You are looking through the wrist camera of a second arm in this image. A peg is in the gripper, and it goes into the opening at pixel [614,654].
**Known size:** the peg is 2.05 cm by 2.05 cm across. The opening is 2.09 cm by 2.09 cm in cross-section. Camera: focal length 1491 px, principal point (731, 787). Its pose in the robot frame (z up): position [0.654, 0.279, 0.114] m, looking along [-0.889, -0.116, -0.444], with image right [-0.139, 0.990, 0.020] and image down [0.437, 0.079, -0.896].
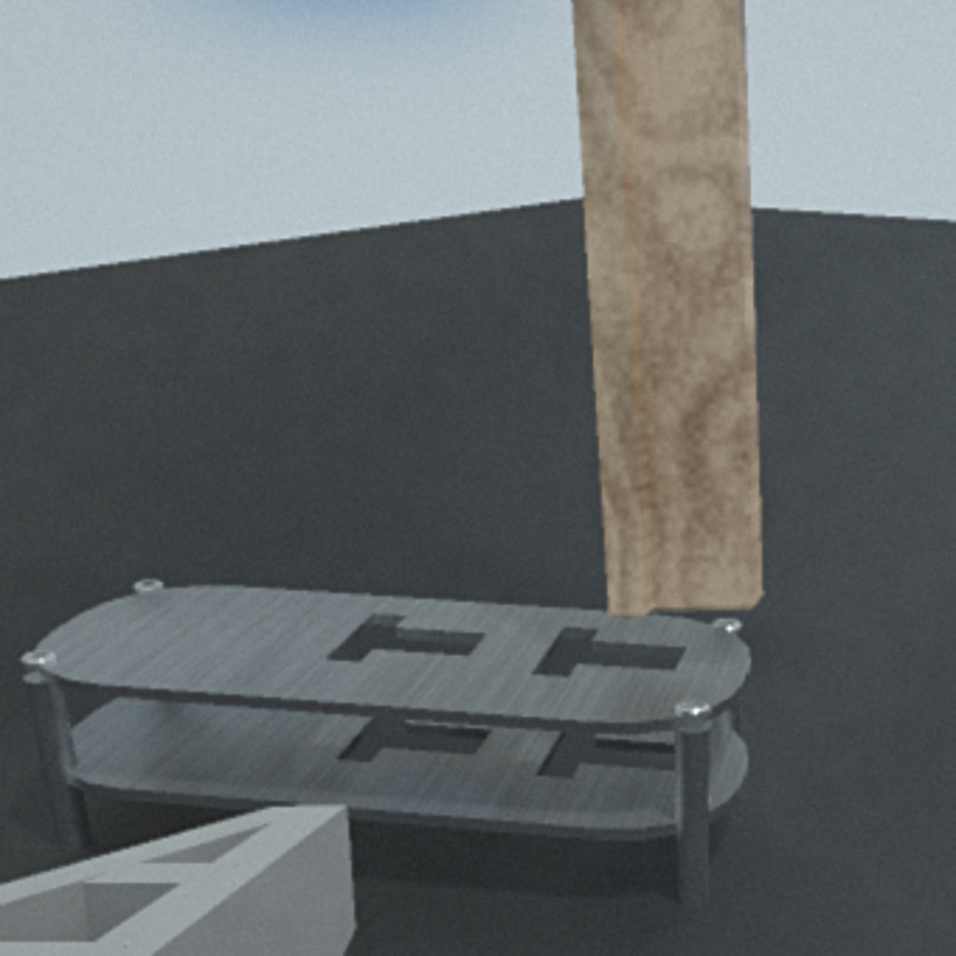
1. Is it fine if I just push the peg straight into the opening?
No. Tilt the peg's top 3° to the right and 9° nearer to the camera, pivoting on its bottom. Shift the peg 11.7 mm to the left and 2.0 mm further from the camera. Then push it straight in.
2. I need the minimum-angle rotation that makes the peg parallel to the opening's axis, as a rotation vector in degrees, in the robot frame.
[-4, 8, 0]
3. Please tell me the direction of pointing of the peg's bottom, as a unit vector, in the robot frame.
[0.14, 0.08, -0.99]
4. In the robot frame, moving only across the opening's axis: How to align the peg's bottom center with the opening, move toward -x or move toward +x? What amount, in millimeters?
+x, 0.2 mm
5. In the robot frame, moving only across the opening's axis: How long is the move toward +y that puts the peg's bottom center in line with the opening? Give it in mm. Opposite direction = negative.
-11.9
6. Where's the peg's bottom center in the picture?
(691, 605)
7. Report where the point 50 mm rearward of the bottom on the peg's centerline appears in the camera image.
(675, 253)
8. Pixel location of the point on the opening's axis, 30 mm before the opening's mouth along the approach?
(611, 460)
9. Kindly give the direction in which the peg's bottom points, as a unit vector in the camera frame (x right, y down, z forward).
[0.04, 0.95, 0.30]
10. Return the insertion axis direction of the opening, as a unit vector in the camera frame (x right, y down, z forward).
[-0.02, 0.90, 0.44]
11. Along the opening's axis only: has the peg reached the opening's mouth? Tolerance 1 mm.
No
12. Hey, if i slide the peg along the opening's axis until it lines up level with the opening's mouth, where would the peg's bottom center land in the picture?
(690, 659)
